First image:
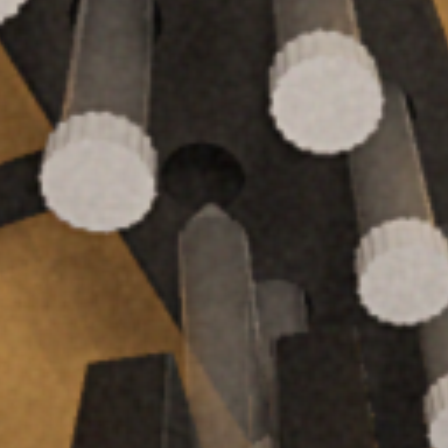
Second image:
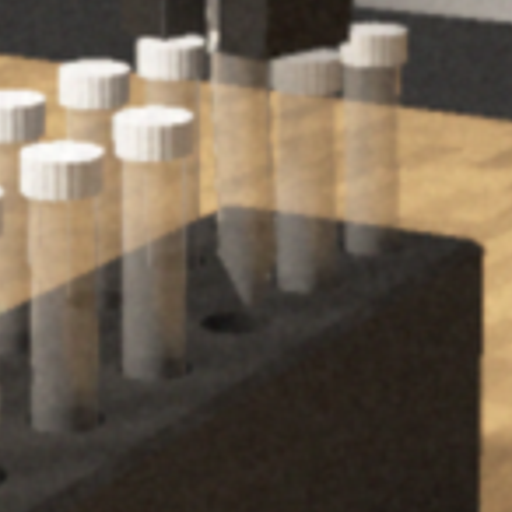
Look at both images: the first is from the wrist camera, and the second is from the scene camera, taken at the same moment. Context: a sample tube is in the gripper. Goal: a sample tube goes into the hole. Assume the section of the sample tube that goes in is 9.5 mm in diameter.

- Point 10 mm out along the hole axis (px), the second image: (235, 264)
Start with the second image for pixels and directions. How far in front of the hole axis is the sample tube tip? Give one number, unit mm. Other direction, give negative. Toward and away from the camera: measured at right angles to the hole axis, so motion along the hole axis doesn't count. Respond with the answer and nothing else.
-3.3
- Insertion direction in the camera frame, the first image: [-0.18, -0.64, 0.75]
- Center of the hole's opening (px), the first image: (202, 177)
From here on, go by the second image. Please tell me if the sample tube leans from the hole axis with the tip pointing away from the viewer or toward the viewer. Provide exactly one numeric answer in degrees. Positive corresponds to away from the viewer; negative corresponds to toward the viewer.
-1.1
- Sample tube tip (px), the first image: (210, 210)
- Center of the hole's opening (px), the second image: (235, 323)
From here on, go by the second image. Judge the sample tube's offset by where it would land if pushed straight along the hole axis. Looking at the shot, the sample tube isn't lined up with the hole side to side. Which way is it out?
Right
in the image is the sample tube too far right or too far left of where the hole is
too far right
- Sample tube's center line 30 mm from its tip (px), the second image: (242, 126)
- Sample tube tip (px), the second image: (251, 304)
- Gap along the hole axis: 2.3 mm
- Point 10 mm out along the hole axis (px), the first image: (203, 216)
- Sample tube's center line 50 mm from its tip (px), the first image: (231, 441)
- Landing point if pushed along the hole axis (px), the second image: (251, 317)
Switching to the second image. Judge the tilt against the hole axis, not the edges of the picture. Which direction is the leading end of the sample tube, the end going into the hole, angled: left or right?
right
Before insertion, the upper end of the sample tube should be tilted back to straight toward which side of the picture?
Right
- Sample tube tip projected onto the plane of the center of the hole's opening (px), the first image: (209, 202)
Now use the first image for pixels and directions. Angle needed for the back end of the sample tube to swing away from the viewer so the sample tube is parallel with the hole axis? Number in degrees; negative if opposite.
1.5
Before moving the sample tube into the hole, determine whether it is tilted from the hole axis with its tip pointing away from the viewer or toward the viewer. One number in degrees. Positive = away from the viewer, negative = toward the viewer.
1.5
